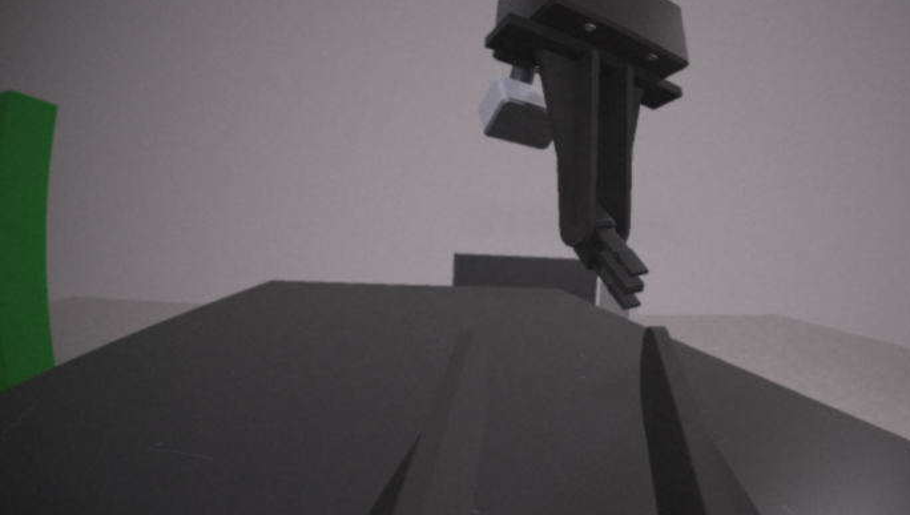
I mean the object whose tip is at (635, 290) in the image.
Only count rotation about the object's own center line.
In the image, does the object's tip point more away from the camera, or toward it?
toward
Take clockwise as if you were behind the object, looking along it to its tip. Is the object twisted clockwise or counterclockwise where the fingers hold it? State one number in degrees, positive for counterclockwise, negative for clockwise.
-20
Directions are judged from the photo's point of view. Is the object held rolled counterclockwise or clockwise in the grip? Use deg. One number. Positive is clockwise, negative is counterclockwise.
-20
